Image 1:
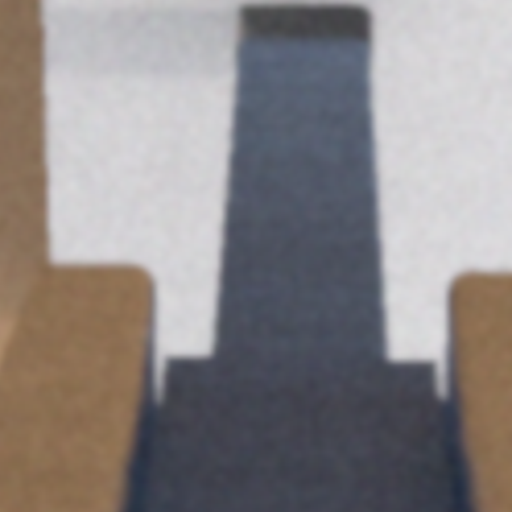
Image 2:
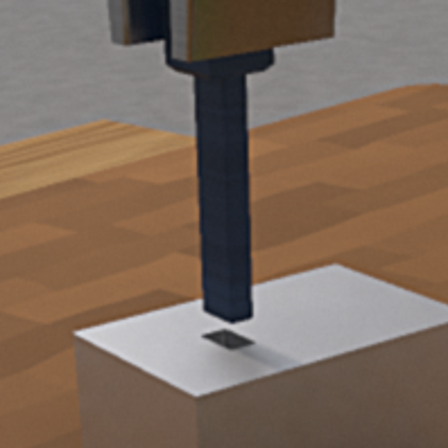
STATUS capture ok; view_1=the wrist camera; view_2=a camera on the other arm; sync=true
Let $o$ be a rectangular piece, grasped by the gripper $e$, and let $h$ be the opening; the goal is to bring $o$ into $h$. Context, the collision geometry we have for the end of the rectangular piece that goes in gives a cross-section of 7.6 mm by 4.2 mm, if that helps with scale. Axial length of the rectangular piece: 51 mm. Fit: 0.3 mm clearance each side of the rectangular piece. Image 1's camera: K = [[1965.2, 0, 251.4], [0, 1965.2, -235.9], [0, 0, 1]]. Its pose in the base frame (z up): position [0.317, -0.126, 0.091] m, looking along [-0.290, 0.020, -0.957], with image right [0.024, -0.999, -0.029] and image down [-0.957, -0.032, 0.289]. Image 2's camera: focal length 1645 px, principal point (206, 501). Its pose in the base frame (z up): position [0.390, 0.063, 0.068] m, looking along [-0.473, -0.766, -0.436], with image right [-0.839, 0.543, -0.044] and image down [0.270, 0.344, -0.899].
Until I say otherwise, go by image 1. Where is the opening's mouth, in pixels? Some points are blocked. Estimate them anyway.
(303, 41)
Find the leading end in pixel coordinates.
(303, 70)
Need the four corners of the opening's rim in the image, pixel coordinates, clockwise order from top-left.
(234, 3), (374, 5), (373, 80), (233, 77)
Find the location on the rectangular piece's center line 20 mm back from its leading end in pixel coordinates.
(301, 257)
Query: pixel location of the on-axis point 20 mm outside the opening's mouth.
(302, 214)
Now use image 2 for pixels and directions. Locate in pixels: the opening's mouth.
(228, 339)
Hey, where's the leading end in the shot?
(227, 315)
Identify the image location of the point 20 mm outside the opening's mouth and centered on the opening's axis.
(222, 205)
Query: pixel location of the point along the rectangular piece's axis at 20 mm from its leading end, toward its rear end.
(223, 180)
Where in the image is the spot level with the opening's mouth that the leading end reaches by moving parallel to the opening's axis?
(228, 339)
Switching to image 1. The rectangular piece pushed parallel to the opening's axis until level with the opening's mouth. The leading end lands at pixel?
(304, 43)
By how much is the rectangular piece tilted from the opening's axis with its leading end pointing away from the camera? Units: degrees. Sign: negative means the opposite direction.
-0.4
